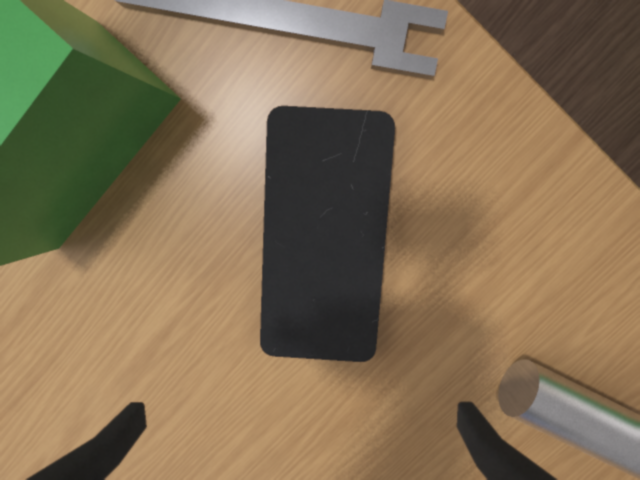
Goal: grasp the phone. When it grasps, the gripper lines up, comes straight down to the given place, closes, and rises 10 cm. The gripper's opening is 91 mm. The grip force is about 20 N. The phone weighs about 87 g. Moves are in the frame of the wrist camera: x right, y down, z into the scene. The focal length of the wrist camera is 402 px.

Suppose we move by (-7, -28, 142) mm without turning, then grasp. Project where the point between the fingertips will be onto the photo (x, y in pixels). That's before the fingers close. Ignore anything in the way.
(300, 276)

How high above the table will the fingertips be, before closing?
1 mm

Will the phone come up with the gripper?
No

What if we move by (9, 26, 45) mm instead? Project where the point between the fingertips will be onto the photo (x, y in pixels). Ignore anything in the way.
(326, 430)

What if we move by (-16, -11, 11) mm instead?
(252, 365)
